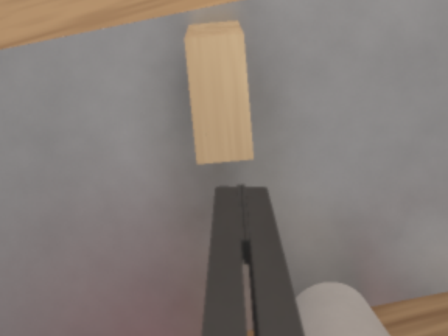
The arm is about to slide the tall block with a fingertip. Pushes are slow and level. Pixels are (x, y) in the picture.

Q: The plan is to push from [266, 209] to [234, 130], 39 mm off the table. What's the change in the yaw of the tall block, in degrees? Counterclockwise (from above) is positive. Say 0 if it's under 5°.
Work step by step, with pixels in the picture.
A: In the picture, it goes mostly up.
The center of mass is at [218, 86].
The push's line passes through the center of mass.
Pushing up, through the center of mass, slides it with almost no turn.
Answer: 0
